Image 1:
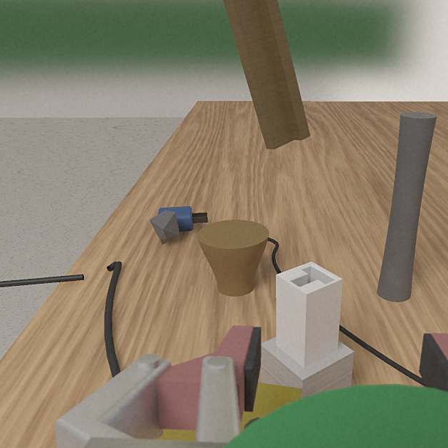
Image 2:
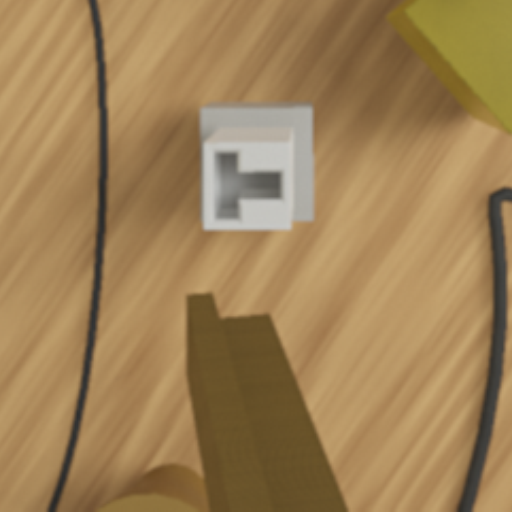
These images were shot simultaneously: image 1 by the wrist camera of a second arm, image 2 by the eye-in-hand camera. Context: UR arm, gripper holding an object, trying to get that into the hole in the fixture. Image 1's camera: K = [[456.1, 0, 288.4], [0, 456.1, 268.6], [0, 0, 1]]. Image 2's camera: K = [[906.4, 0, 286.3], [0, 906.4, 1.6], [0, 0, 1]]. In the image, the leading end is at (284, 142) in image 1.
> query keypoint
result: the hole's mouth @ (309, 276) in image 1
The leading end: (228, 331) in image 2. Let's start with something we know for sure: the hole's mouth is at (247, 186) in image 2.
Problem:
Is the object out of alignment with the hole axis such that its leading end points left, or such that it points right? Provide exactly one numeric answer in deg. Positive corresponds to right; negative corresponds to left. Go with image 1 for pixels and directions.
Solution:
16
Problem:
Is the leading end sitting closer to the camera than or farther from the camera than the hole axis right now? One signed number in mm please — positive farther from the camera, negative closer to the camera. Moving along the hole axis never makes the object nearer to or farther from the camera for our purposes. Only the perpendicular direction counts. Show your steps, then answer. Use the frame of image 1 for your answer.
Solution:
Leading end at (284, 142), hole at (309, 276)
Gap along the axis ≈ 67.1 mm
Pushed straight in, it lands at (284, 262)
Its miss has a component of 13.8 px farther from the camera
Scale that way ≈ 0.87 px/mm
Offset = 13.8 / 0.87 = 15.9 mm
=> 15.9
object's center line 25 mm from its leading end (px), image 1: (270, 90)
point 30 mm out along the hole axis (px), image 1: (311, 224)
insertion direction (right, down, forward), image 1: [-0.01, 0.88, 0.48]
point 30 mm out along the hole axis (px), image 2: (239, 204)
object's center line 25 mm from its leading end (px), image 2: (245, 392)
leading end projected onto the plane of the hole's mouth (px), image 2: (248, 258)
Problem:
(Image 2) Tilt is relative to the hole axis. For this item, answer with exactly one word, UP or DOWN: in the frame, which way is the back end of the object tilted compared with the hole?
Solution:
DOWN
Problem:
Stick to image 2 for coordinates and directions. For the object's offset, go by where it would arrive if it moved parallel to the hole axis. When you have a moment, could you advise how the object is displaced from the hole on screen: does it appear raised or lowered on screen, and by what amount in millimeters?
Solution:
Lowered, 21.1 mm
